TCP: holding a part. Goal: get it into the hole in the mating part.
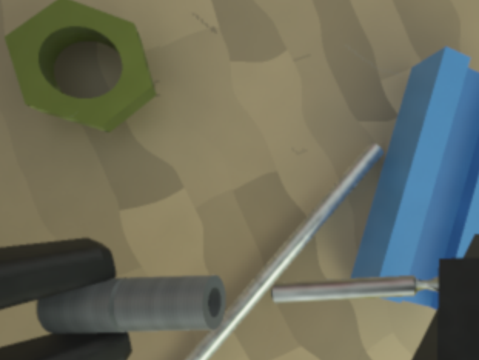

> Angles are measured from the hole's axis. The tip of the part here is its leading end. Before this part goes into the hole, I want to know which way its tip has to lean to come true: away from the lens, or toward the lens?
Away from the lens
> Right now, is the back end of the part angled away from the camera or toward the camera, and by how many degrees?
Away from the camera, 4 degrees
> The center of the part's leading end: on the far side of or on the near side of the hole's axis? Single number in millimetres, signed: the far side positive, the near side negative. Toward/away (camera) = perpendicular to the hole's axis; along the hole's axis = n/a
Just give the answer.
0.3
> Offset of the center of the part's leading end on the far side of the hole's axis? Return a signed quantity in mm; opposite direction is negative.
0.3
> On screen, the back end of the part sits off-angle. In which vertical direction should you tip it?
Down
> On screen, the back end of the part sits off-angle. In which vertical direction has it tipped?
Up
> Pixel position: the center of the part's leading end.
[273, 293]
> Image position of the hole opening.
[214, 302]
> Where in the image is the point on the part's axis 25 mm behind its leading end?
[413, 285]
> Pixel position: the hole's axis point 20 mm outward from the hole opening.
[326, 299]
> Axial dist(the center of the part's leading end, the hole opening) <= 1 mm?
no
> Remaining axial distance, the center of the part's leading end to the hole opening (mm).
10.3 mm
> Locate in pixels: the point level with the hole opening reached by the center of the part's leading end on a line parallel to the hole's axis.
[215, 294]
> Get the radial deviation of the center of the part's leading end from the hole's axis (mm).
1.4 mm
